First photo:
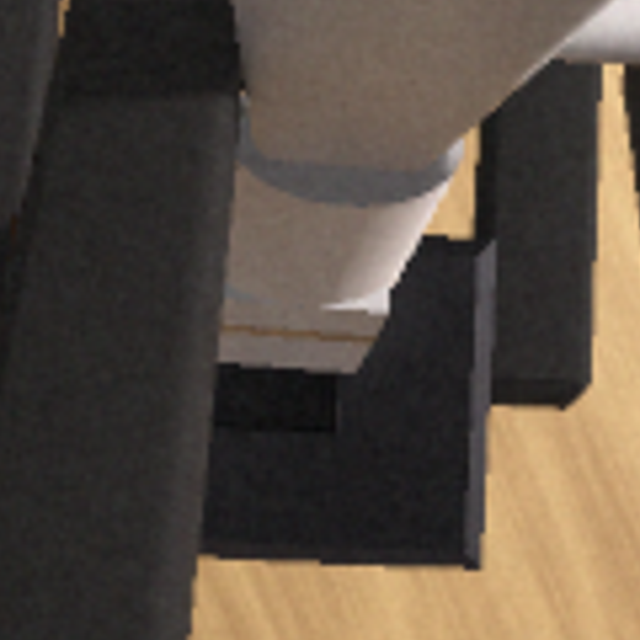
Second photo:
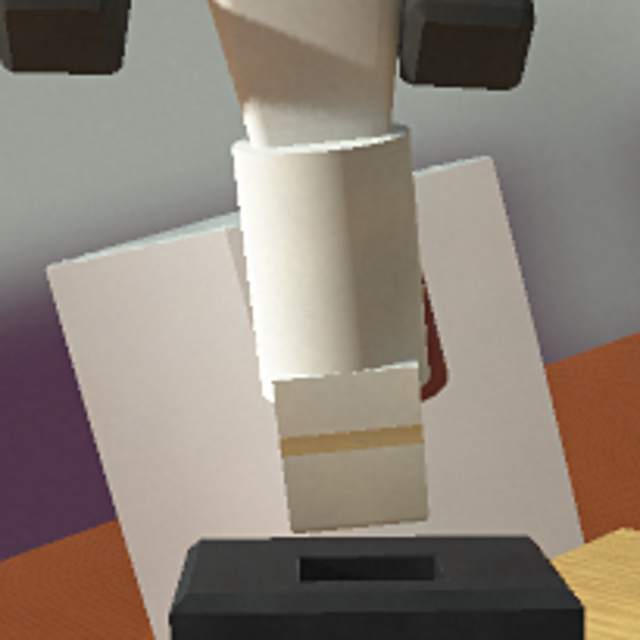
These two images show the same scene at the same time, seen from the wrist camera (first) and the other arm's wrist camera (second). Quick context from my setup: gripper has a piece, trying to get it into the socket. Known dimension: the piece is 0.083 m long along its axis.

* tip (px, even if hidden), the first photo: (272, 311)
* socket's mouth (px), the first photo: (250, 363)
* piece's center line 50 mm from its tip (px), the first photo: (390, 30)
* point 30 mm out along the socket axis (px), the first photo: (253, 368)
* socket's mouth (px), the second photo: (370, 567)
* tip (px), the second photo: (358, 504)
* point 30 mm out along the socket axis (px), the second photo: (369, 247)
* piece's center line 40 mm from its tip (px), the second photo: (314, 68)
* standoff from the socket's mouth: 6.8 mm
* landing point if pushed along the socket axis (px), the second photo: (358, 577)
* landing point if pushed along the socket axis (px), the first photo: (270, 311)

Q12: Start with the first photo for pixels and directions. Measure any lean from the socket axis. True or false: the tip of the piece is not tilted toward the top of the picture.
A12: True

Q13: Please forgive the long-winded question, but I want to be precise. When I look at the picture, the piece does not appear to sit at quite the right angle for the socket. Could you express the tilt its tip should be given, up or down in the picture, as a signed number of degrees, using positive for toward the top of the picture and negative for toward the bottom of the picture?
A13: +17°

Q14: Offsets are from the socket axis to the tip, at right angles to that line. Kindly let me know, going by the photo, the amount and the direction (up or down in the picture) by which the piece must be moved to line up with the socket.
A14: Down, 4.0 mm

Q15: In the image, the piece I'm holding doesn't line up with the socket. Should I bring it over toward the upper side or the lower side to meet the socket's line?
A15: lower

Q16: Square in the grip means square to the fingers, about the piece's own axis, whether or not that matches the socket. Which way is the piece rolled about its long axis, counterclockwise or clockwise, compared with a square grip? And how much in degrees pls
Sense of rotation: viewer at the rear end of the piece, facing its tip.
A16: 0 degrees

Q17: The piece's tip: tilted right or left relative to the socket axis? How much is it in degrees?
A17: left, 7 degrees
